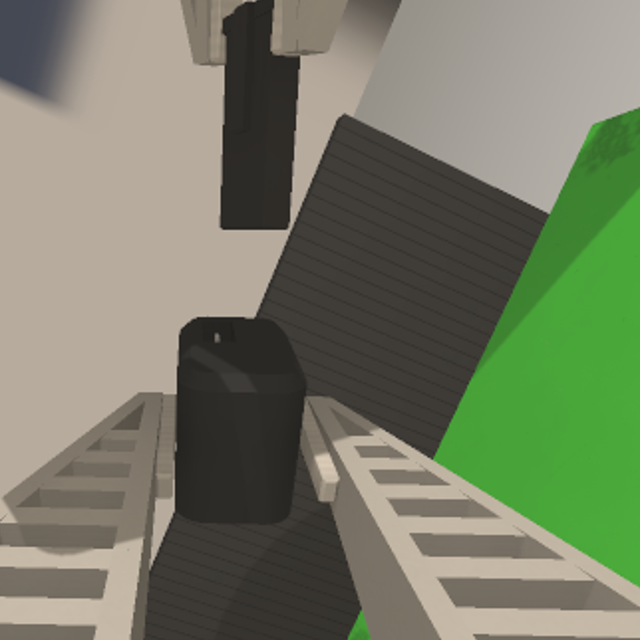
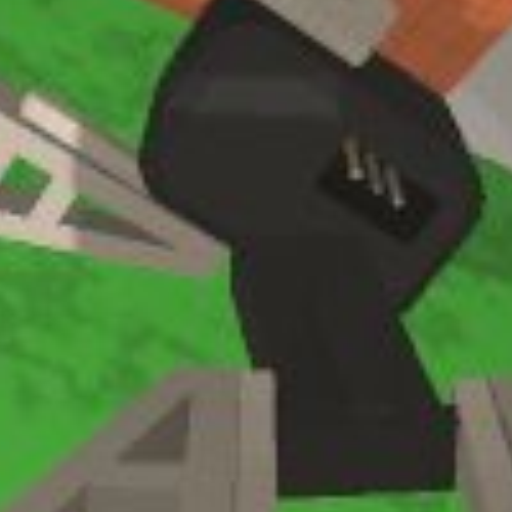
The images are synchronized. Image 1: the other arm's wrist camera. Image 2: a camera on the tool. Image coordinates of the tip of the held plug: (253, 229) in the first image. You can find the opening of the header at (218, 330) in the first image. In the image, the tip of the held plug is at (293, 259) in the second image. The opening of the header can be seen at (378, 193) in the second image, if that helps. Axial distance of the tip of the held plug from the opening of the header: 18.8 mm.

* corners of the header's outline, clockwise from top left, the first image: (201, 320), (232, 321), (236, 342), (202, 341)
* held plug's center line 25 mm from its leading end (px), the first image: (262, 42)
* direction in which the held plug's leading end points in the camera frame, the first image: [-0.02, 0.96, 0.27]
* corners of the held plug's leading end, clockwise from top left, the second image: (231, 233), (359, 230), (354, 285), (229, 288)
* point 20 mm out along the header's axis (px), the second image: (396, 273)
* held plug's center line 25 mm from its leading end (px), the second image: (356, 426)
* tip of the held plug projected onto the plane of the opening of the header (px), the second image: (289, 186)
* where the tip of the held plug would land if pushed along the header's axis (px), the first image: (244, 346)
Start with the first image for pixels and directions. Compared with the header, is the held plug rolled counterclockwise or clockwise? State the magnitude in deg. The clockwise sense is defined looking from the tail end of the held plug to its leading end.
counterclockwise, 32 degrees
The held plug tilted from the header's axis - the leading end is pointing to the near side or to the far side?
near side
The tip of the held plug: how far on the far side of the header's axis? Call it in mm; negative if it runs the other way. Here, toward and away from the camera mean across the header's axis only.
-6.9
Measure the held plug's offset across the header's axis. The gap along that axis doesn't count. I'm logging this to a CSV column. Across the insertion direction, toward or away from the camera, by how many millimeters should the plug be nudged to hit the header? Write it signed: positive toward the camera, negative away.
-6.9
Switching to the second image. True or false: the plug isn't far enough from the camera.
True
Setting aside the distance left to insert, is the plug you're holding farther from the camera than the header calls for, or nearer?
Nearer
